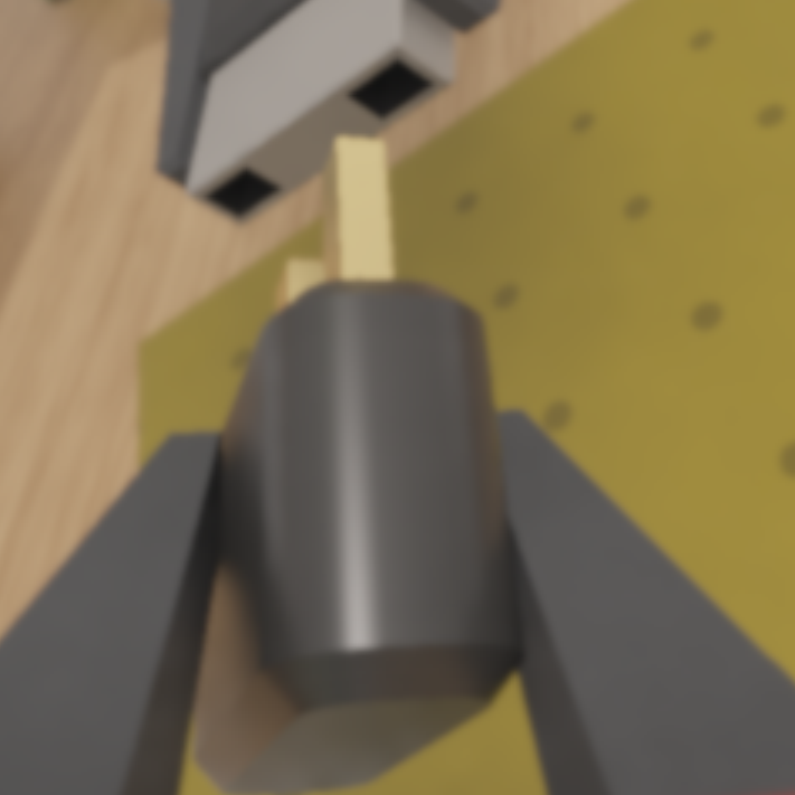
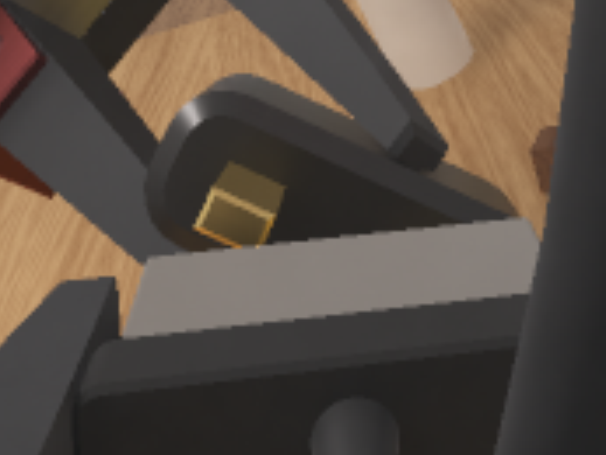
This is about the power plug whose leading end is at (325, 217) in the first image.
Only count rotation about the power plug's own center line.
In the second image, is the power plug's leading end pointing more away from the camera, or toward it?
Toward
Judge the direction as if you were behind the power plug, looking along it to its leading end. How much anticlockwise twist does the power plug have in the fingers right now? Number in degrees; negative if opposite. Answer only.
-13.7
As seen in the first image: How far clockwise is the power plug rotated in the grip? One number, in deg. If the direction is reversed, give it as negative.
13.7
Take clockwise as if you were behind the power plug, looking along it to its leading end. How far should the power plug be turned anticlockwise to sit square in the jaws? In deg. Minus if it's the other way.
13.7
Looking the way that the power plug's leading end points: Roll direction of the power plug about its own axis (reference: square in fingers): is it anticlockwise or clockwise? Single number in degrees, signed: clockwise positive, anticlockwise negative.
13.7
